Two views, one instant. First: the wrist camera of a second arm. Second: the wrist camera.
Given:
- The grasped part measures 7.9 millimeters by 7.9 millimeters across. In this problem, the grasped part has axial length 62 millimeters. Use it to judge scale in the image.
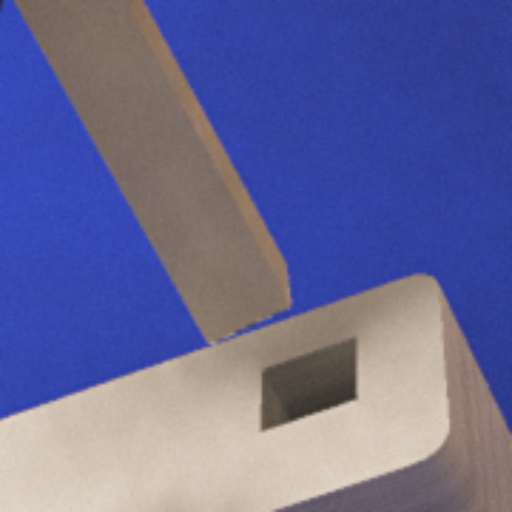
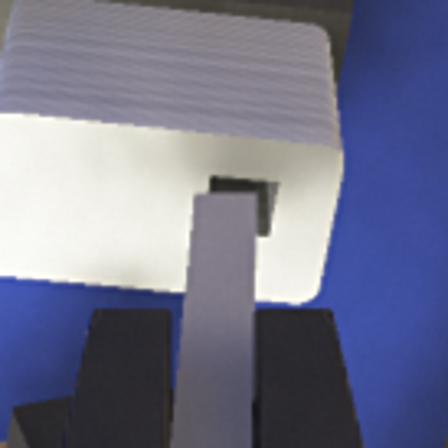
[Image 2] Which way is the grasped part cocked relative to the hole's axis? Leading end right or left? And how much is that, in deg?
2° right

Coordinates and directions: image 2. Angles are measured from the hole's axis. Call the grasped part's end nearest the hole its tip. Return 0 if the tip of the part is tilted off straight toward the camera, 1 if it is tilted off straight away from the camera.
1

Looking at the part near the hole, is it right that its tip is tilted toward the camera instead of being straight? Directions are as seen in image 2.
No

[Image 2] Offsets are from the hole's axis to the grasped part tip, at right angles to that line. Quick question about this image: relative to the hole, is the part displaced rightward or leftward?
It's displaced leftward.

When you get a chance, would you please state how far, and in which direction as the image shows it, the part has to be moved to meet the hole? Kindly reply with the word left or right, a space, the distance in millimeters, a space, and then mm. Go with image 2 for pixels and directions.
right 2 mm

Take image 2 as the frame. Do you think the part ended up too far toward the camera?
Yes

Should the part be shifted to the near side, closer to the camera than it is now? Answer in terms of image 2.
No
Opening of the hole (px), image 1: (308, 383)
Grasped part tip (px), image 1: (250, 307)
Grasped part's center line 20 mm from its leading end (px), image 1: (143, 115)
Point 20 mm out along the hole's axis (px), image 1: (213, 202)
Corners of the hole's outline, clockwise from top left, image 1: (262, 369), (356, 336), (357, 399), (259, 432)
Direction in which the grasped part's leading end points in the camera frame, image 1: [0.43, 0.84, 0.32]
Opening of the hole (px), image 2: (240, 206)
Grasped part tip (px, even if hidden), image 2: (225, 218)
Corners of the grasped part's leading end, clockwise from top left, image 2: (197, 193), (254, 194), (253, 243), (197, 241)
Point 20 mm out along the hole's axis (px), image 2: (242, 301)
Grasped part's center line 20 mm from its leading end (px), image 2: (220, 304)
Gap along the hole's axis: 0.7 cm
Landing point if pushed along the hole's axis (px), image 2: (225, 185)
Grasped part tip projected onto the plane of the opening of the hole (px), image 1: (283, 371)
